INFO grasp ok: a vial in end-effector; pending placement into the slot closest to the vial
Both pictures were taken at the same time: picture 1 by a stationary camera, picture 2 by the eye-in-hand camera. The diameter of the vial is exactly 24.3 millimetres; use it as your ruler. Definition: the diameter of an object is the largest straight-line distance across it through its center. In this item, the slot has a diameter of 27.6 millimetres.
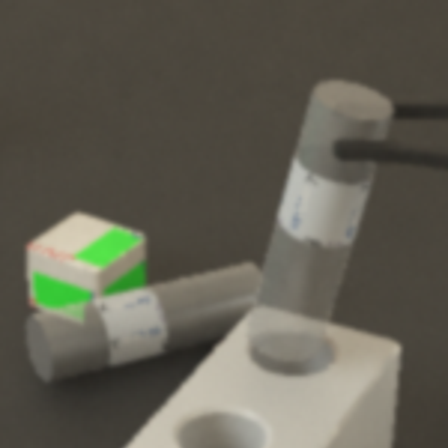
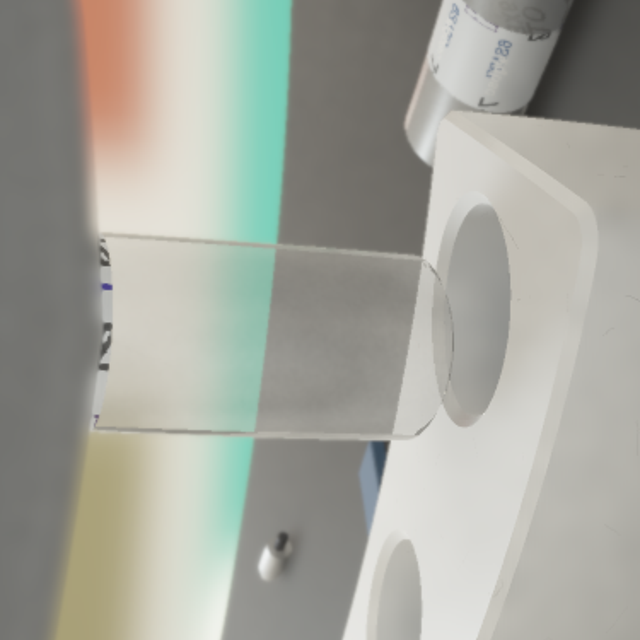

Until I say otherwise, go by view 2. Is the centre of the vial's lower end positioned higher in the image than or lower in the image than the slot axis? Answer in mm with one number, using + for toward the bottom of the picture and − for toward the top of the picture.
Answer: 5.4

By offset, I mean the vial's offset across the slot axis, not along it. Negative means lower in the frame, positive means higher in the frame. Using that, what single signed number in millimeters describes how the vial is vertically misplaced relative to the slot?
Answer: -5.4 mm

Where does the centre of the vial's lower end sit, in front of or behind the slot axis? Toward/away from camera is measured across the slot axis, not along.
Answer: behind

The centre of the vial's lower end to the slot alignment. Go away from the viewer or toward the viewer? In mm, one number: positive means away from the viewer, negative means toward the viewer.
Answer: -3.6

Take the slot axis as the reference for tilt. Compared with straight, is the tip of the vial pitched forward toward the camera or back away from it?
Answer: The tip is pitched back away from the camera.

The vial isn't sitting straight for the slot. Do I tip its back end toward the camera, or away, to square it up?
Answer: Away

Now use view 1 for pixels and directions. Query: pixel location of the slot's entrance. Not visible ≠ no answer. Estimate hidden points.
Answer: [293, 350]

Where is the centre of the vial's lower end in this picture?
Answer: [282, 342]

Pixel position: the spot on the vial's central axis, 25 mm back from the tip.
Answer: [301, 277]

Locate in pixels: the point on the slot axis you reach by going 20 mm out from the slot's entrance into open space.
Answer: [295, 298]

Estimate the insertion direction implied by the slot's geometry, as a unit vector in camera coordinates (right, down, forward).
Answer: [-0.05, 0.84, 0.54]

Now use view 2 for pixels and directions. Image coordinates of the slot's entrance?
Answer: [467, 309]

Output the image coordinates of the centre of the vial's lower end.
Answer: [412, 348]

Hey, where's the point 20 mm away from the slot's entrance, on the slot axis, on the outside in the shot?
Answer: [323, 301]

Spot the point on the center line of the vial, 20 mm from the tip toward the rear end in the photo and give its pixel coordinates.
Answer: [276, 341]

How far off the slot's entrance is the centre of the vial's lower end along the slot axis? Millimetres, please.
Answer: 6.5 mm

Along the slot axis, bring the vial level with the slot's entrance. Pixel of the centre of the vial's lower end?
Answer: [456, 350]

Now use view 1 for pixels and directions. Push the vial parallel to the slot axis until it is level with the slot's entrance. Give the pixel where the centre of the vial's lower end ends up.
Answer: [281, 359]
